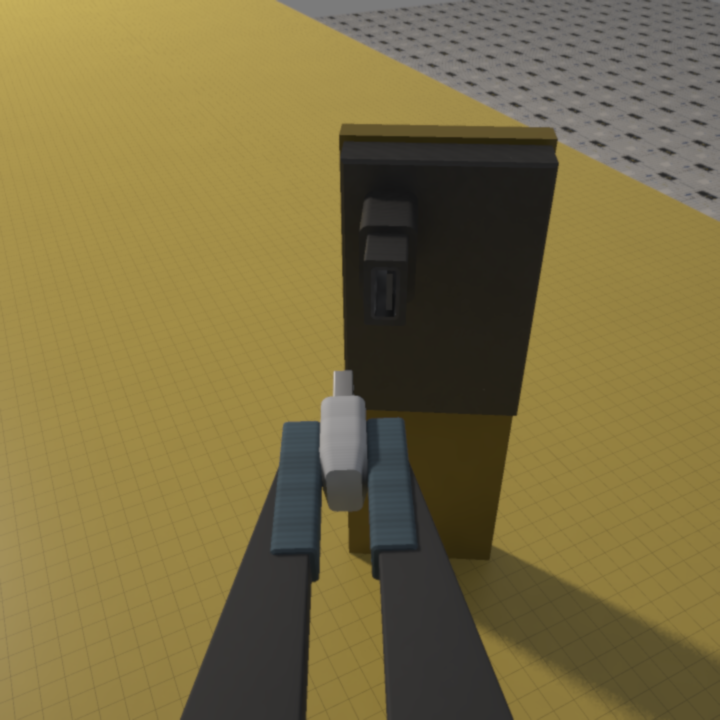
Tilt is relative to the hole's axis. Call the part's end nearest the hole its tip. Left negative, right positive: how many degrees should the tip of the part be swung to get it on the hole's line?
5°
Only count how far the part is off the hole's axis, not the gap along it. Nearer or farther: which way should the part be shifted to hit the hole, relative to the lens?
Nearer
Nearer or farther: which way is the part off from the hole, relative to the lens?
Farther
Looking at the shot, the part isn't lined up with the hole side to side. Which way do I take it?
Right
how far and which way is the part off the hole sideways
7 mm left
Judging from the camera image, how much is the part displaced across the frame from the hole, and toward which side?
7 mm toward the left
